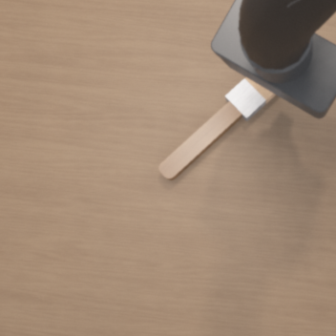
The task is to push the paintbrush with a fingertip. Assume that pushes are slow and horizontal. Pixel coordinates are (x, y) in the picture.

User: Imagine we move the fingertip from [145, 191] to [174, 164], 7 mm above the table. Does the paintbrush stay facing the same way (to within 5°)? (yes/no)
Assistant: yes
